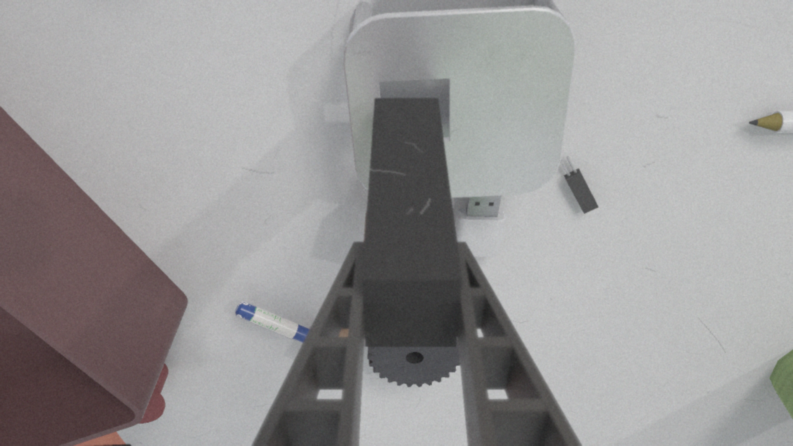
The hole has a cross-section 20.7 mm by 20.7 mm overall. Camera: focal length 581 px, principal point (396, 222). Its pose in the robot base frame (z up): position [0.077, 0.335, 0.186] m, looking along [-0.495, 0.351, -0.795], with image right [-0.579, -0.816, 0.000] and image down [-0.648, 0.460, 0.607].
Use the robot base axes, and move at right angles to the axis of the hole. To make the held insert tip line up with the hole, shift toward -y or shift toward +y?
-y

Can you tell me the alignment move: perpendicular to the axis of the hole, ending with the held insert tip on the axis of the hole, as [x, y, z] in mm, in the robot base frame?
[-0.3, -3.3, 0.0]

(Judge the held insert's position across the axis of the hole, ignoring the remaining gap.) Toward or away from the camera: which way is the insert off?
Away from the camera

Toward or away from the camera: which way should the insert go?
Toward the camera

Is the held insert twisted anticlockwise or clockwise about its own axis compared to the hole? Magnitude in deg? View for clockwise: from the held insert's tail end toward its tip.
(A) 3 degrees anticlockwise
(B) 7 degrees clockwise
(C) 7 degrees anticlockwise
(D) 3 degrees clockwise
D

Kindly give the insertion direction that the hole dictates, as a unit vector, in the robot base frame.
[0.00, 0.00, -1.00]

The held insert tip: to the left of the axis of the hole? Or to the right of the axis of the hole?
Left

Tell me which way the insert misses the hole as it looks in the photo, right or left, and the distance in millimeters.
Left, 3.0 millimeters

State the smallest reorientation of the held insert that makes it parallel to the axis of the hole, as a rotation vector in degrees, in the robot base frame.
[0, 0, 0]
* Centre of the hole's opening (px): (415, 112)
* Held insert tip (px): (406, 126)
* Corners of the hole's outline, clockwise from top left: (378, 81), (450, 78), (450, 141), (383, 144)
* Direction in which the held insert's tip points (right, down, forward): [0.00, -0.61, 0.80]
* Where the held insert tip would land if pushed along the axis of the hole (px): (405, 117)
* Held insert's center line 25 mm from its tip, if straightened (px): (407, 172)
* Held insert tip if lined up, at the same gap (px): (416, 121)
